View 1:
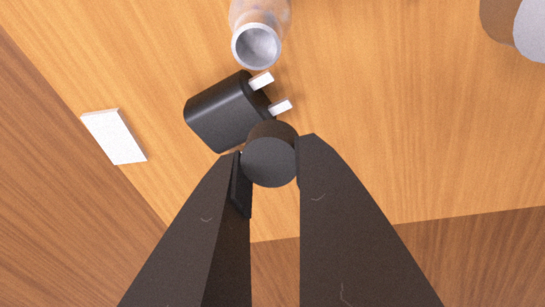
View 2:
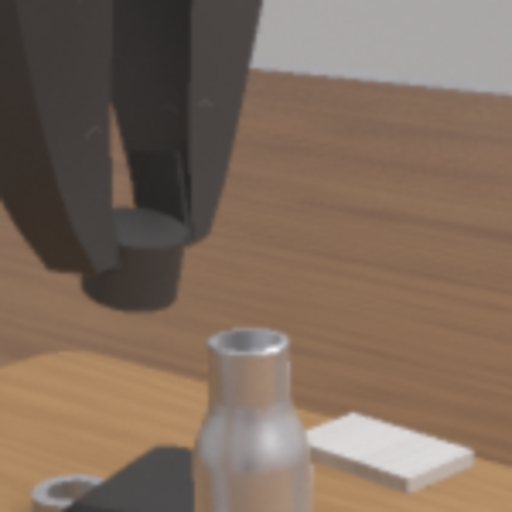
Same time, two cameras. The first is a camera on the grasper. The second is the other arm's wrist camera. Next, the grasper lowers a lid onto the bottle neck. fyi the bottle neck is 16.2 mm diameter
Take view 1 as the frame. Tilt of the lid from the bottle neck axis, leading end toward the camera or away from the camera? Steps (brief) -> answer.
If it were straight, the lid would be seen about 41° from end-on
It's seen about 29° from end-on
Its rear end leans 41 - 29 = 12° toward the camera, so its leading end points away from the camera
So: away
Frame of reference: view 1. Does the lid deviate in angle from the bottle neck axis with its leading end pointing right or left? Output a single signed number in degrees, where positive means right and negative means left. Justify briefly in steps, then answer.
Leading end at (274, 143)
10 mm back along its center line: (271, 156)
If it were straight, that would be at (273, 161)
The difference has a component of 2.7 px left
At about 2.73 px/mm, that's 2.7 / 2.73 = 1.0 mm
Its rear end leans asin(1.0 / 10) = 6° that way, so its leading end points right
So: 6
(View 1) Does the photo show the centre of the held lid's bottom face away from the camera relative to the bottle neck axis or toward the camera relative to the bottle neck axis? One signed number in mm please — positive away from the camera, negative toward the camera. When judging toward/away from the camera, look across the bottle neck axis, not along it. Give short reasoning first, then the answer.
View 1: leading end at (274, 143), bottle neck at (256, 48)
View 2: leading end at (128, 291), bottle neck at (247, 340)
Let g be the gap along the axis, d the offset away from view 1's camera, and s the offset to the right in view 1
s ≈ 9.1 mm
In view 1 it looks 33.8 mm out along the axis: 0.44 g + 0.89 d - 0.08 s = 33.8
In view 2 it looks 11.4 mm out along the axis: 0.95 g + 0.27 d - 0.13 s = 11.4
Solving: g = 2.6 mm, d = 37.5 mm
So: 37.5
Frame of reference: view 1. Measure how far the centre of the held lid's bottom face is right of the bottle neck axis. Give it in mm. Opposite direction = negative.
9.1
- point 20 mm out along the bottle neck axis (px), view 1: (251, 81)
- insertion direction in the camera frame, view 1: [0.03, -0.68, 0.73]
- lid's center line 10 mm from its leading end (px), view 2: (134, 248)
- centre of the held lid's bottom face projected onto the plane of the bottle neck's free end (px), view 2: (129, 302)
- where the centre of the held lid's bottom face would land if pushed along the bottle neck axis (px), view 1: (274, 139)
